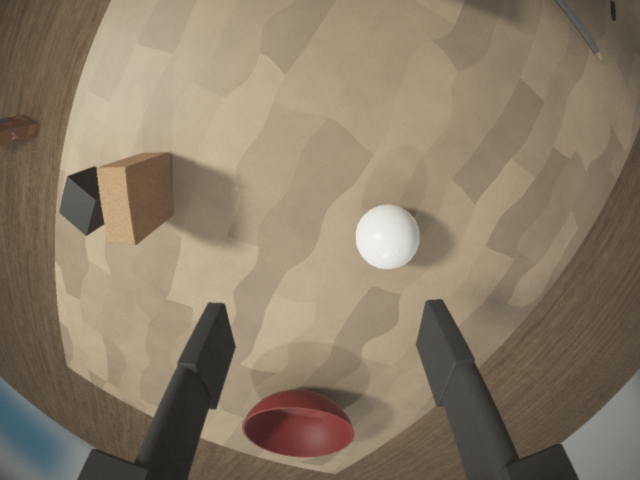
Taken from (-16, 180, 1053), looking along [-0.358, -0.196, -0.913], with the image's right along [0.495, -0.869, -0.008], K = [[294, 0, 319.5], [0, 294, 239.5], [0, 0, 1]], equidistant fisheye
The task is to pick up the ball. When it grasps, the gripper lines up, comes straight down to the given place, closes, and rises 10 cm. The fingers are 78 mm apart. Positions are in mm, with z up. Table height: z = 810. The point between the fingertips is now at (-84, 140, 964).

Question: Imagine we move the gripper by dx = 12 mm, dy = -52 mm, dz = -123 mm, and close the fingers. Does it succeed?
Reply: Yes

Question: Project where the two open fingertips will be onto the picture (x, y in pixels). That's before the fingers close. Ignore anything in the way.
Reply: (339, 239) and (433, 238)

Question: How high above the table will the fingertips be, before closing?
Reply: 31 mm

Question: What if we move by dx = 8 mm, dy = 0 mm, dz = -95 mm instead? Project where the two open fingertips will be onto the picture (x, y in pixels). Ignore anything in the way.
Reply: (272, 226) and (387, 224)

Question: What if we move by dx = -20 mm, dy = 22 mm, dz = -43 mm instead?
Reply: (204, 282) and (343, 282)

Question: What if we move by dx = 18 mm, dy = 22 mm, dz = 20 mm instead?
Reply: (174, 300) and (423, 300)

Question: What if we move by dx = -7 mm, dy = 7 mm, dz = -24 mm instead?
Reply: (225, 297) and (386, 296)
